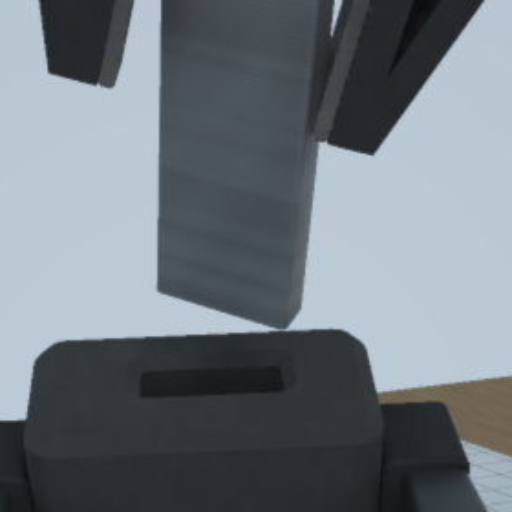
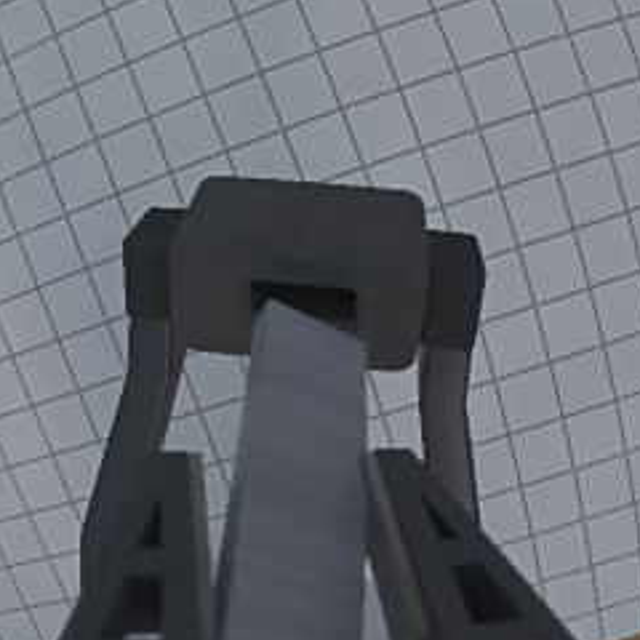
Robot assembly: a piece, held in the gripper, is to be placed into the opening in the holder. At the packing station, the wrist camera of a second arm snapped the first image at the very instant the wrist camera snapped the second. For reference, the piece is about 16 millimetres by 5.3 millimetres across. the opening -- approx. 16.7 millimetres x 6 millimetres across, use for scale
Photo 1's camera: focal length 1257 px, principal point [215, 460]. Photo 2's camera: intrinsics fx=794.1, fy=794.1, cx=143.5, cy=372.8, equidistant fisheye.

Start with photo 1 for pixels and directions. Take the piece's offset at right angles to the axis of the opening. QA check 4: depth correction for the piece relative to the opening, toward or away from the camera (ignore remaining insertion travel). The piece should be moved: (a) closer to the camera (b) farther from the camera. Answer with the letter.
a
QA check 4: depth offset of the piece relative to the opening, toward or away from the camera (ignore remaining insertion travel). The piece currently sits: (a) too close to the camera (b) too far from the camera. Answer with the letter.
b
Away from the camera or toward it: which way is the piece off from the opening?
away
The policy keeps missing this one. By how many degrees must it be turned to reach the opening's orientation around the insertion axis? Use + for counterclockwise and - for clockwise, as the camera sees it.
27°
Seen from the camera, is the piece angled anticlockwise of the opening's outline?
No
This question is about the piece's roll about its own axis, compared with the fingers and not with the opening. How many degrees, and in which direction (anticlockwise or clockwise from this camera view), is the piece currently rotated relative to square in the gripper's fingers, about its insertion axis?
21°, clockwise
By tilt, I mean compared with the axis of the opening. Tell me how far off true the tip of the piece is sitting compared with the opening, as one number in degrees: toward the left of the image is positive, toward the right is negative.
4°
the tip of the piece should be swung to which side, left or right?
right
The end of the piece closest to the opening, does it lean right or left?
It leans left.
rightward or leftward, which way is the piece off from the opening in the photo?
rightward
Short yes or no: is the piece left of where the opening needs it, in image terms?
No
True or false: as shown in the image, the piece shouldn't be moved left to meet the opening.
False
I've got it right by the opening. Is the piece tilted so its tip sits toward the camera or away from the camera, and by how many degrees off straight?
Tip away from the camera, 4°
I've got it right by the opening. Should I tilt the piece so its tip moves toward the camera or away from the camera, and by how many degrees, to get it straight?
Tip toward the camera, 4°
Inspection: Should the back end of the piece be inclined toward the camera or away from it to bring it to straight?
The back end should be inclined 4° away from the camera.
